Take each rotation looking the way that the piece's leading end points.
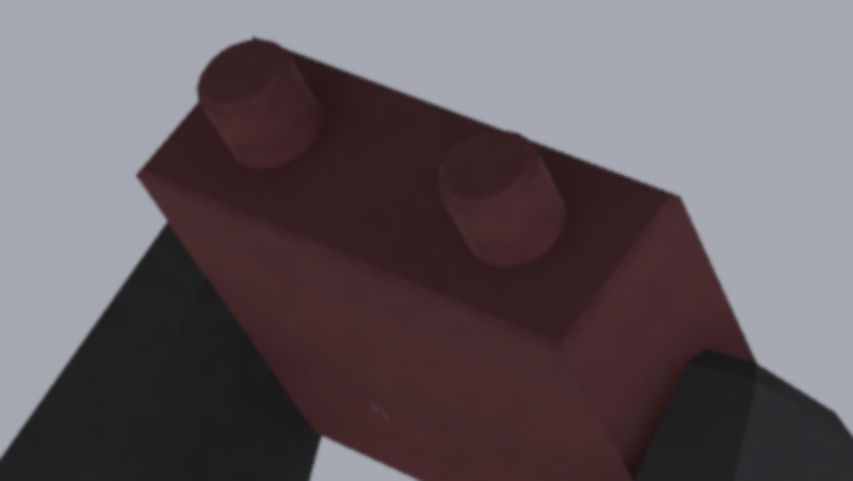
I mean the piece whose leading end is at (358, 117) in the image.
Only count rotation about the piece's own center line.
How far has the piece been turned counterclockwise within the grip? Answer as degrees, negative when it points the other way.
6
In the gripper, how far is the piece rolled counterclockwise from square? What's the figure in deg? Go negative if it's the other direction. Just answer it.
6
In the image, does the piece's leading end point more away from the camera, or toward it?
toward
